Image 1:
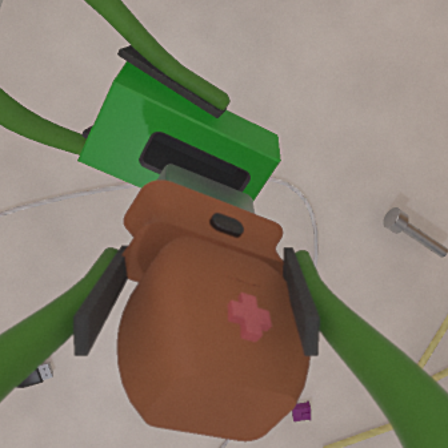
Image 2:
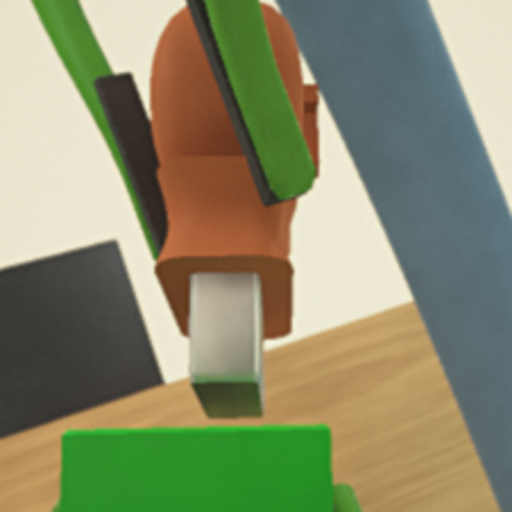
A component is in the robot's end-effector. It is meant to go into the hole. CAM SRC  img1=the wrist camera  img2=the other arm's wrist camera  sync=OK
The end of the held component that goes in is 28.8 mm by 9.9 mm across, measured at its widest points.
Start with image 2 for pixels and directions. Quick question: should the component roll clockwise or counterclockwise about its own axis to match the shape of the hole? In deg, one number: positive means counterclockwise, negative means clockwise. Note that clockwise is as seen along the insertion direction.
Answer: 3
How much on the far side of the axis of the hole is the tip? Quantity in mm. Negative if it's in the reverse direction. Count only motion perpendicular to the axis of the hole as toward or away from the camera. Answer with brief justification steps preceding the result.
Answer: Image 2: tip at (230, 402), hole at (208, 430)
Image 1: tip at (203, 191), hole at (195, 169)
Let g be the gap along the axis, d the offset away from image 2's camera, and s the offset to the right in image 2
s ≈ 3.3 mm
In image 2 it looks 4.2 mm out along the axis: 1.0 g - 0.01 d = 4.2
In image 1 it looks 3.4 mm across the axis (right is positive): 0.96 d - 0.27 s = 3.4
Solving: g = 4.2 mm, d = 4.5 mm
So: 4.5
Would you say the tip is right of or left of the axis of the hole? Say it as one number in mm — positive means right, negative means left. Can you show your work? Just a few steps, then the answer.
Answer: Tip at (230, 402), hole at (208, 430)
Gap along the axis ≈ 4.3 mm
Pushed straight in, it lands at (230, 430)
Its miss has a component of 22.0 px right
Scale that way ≈ 6.74 px/mm
Offset = 22.0 / 6.74 = 3.3 mm
So: 3.3
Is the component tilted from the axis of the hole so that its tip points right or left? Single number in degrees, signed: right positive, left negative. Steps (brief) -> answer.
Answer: Tip at (230, 402)
30 mm back along its center line: (231, 222)
If it were straight, that would be at (228, 212)
The difference has a component of 2.8 px right
At about 6.18 px/mm, that's 2.8 / 6.18 = 0.5 mm
Its rear end leans asin(0.5 / 30) = 1° that way, so its tip points left
So: -1
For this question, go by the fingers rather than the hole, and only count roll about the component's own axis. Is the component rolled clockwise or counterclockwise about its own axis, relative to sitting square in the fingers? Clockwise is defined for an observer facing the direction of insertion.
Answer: clockwise
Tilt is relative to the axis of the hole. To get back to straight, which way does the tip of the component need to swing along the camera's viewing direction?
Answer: Away from the camera
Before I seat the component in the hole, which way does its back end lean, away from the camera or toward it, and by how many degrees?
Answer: Away from the camera, by 9 degrees.
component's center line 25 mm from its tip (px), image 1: (208, 254)
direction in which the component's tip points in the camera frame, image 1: [-0.14, -0.53, 0.84]
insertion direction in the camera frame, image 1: [-0.01, -0.46, 0.89]
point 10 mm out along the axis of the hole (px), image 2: (208, 362)
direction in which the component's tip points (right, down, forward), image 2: [0.02, 0.94, -0.33]
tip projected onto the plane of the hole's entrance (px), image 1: (204, 183)
